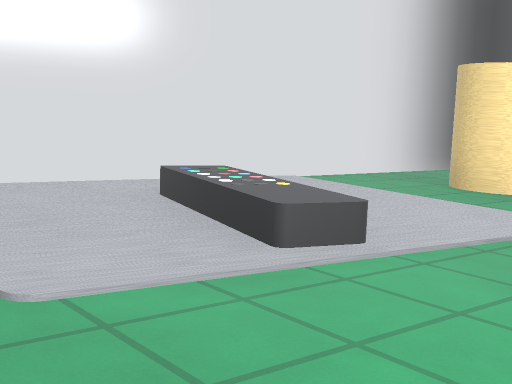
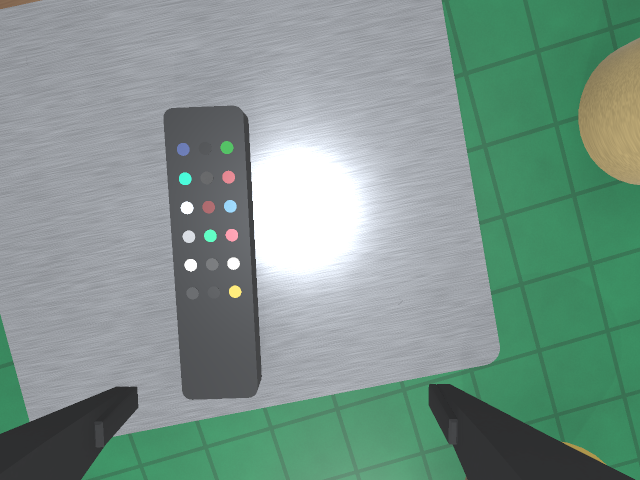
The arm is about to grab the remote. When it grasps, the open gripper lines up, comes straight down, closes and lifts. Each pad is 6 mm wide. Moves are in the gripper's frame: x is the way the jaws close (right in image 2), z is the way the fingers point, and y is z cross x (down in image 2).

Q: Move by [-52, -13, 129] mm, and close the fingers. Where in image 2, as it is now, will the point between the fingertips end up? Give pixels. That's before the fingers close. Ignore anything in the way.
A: [206, 266]

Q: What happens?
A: The fingers miss it, and close on air.

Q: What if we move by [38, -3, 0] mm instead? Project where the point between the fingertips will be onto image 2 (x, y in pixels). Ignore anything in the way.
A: [432, 384]

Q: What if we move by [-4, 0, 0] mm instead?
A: [265, 394]
